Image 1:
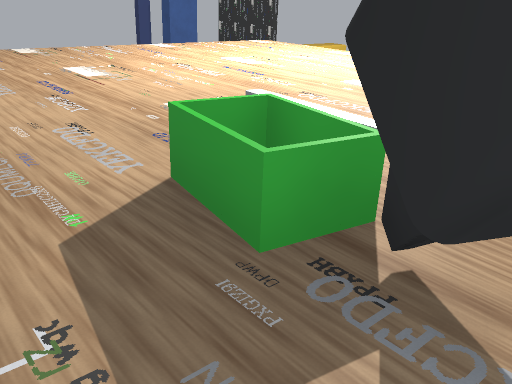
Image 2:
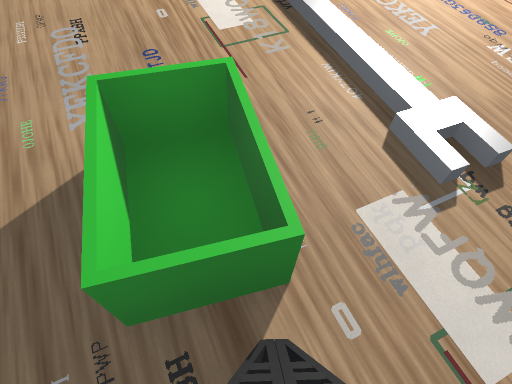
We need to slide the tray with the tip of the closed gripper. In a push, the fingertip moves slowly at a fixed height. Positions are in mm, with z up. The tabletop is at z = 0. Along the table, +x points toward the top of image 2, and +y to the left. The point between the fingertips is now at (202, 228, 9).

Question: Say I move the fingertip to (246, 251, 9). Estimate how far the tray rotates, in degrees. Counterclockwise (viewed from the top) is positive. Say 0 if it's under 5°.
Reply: 0

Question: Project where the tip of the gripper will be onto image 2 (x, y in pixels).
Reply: (213, 237)

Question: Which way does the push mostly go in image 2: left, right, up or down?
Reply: up

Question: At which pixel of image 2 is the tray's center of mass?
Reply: (187, 183)

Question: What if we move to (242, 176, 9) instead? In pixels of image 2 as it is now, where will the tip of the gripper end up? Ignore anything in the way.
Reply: (398, 249)
